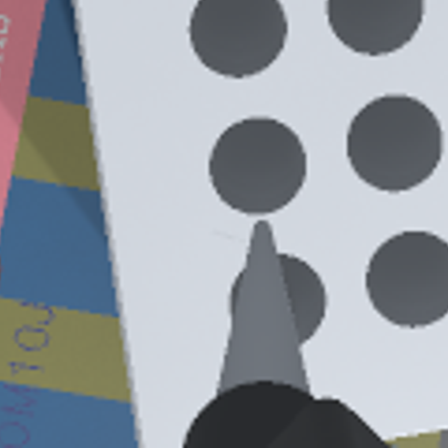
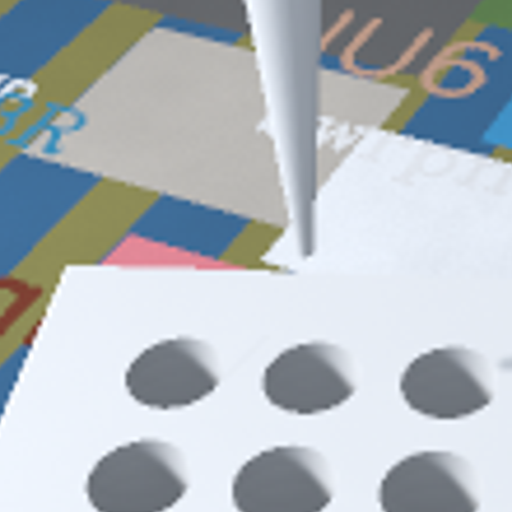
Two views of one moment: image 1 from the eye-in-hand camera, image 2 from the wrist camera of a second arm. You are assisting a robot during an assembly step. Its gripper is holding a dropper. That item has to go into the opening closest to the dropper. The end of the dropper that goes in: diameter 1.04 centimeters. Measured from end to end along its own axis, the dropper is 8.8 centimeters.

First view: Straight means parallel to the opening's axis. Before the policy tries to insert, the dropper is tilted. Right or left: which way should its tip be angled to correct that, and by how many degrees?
Left, 3 degrees
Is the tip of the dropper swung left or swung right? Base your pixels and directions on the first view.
It's swung right.
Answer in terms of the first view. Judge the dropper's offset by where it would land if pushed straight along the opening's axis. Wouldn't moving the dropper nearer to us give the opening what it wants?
No
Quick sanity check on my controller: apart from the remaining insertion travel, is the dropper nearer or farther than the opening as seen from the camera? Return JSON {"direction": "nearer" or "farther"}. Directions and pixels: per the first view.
{"direction": "nearer"}
